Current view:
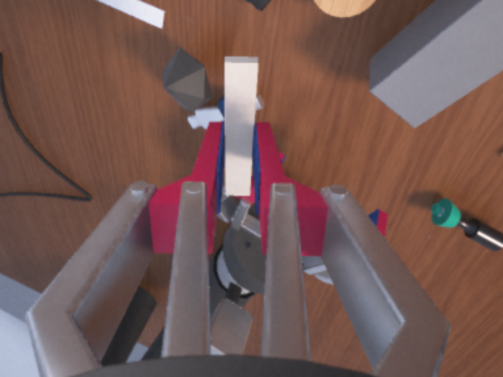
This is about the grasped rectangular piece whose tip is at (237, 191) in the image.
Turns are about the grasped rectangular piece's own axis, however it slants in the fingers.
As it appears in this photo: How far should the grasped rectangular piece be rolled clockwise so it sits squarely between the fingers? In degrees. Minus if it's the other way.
0
